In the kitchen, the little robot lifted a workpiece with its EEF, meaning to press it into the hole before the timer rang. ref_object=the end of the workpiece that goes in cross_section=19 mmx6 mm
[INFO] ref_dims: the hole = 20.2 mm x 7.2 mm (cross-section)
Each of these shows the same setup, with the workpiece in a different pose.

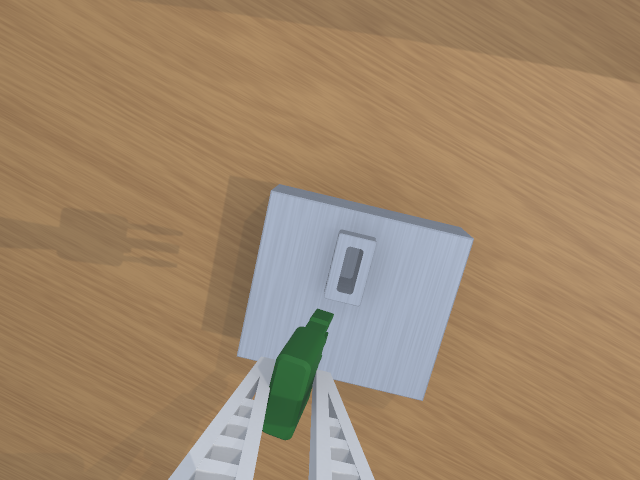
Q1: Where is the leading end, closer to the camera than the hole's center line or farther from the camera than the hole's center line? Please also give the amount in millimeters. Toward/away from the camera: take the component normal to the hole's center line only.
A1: 9.7 mm farther
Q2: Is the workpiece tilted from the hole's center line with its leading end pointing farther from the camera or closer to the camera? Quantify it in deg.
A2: 1° farther
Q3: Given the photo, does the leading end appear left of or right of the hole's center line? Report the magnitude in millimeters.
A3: 9.7 mm left
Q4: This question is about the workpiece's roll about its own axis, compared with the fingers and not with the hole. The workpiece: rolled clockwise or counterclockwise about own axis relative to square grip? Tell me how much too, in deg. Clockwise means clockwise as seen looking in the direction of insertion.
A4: 0°
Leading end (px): (318, 334)
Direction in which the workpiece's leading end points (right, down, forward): [0.21, -0.20, 0.96]

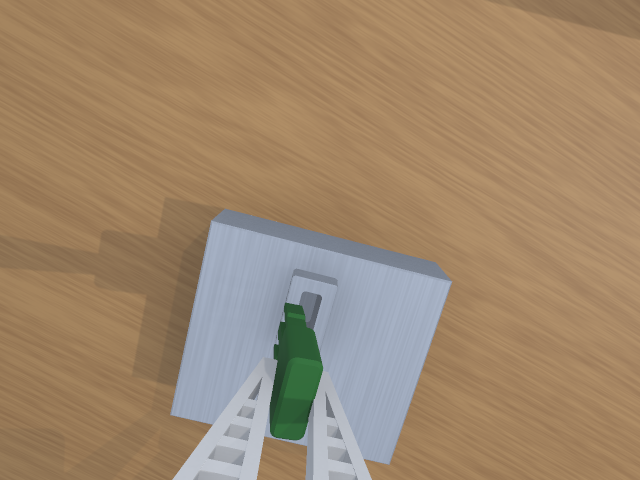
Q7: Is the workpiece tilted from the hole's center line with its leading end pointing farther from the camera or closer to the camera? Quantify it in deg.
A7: 1° closer
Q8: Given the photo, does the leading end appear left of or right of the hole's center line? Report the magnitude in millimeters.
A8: 5.7 mm left
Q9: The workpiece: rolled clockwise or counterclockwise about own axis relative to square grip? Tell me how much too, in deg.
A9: 0°
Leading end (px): (287, 327)
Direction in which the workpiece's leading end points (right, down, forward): [-0.12, -0.26, 0.96]

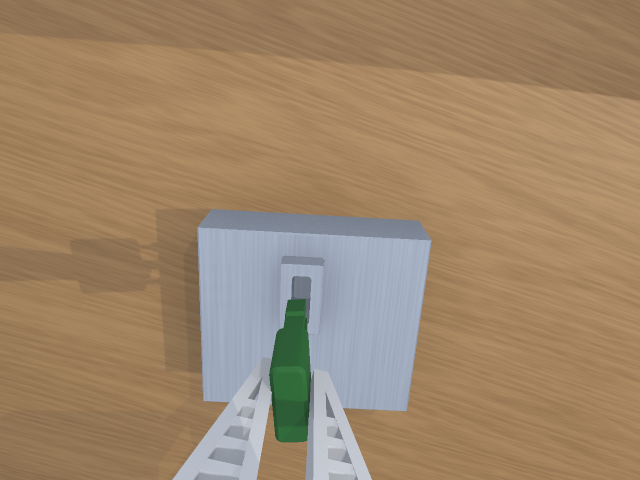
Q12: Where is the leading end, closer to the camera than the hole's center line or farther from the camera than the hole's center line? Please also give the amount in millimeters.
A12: 3.0 mm closer
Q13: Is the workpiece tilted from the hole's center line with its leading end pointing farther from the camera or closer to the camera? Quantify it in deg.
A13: 0°
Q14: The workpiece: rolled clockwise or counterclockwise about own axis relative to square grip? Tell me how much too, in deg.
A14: 17° counterclockwise
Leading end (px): (298, 322)
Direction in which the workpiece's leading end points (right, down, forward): [0.01, -0.34, 0.94]

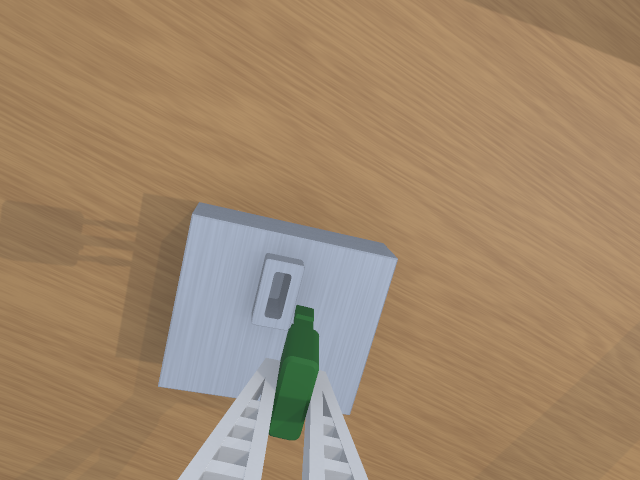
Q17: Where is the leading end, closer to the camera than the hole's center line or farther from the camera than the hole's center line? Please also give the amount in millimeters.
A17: 1.8 mm closer
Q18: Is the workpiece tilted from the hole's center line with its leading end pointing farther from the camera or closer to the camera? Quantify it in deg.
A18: 3° farther
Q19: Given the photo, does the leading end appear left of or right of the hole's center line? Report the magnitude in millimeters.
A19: 5.8 mm right
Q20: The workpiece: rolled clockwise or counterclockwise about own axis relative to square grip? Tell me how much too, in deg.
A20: 0°
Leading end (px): (299, 330)
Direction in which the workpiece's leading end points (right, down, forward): [0.00, -0.23, 0.97]

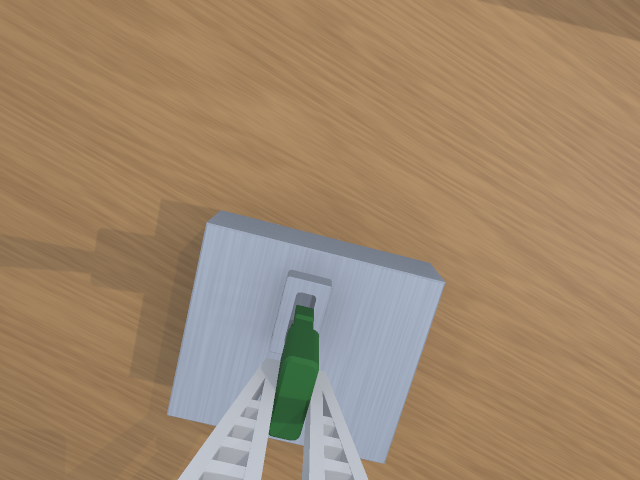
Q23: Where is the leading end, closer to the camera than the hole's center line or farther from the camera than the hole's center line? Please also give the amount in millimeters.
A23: 0.0 mm
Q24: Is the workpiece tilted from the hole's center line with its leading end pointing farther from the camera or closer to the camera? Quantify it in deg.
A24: 0°
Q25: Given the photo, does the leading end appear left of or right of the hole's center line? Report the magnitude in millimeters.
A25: 0.0 mm
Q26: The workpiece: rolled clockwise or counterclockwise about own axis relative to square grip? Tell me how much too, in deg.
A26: 0°
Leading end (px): (299, 330)
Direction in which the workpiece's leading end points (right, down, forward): [0.00, -0.23, 0.97]

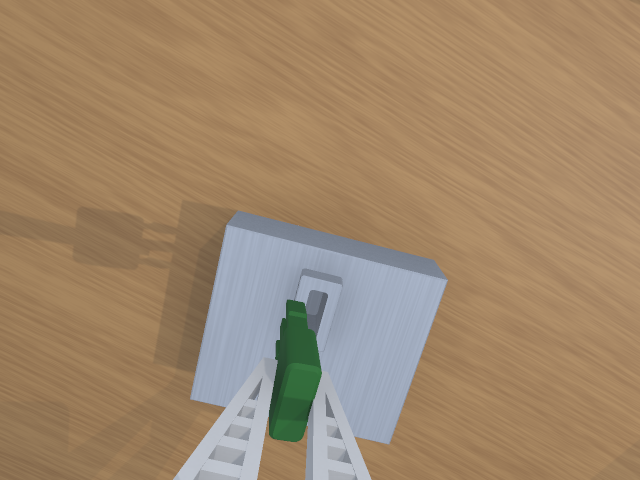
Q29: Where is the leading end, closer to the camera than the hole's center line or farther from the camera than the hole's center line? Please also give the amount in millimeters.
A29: 6.3 mm closer
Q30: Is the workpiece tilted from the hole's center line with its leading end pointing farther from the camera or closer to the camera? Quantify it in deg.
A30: 2° closer
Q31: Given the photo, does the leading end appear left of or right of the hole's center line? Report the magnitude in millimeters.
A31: 7.8 mm left
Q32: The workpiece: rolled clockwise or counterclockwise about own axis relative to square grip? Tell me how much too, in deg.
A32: 0°
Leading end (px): (289, 323)
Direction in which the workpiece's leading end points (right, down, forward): [-0.09, -0.32, 0.94]

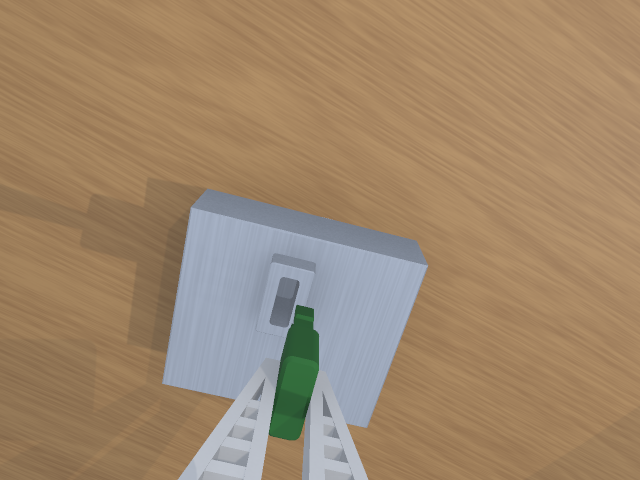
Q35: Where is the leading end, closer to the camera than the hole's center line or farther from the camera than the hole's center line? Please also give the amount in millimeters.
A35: 1.1 mm farther
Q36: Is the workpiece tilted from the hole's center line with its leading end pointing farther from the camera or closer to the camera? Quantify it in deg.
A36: 8° farther
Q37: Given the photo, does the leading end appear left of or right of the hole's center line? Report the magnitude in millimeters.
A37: 6.4 mm right
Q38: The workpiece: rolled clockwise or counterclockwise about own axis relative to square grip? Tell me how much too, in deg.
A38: 0°
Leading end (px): (299, 330)
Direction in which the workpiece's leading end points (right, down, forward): [0.00, -0.23, 0.97]

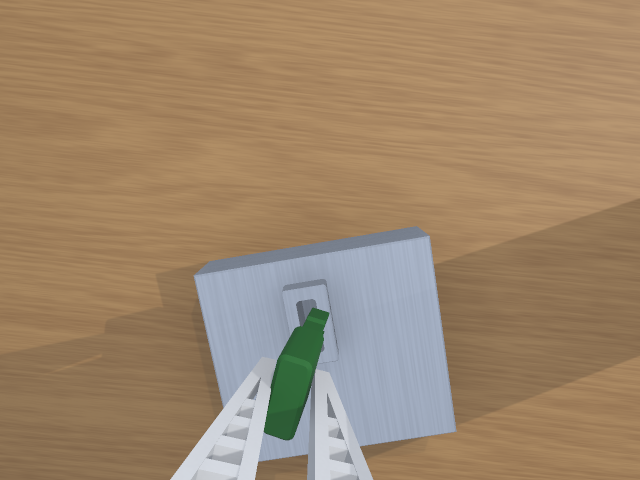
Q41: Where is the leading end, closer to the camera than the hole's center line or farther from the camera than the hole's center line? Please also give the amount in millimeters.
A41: 2.3 mm closer
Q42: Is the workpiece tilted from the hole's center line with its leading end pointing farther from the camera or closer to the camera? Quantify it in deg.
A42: 3° closer
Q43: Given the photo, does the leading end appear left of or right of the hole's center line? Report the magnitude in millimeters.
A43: 1.6 mm right
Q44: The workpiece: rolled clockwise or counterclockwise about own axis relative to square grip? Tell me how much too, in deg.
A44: 0°
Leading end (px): (314, 333)
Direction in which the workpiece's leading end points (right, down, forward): [0.16, -0.20, 0.97]
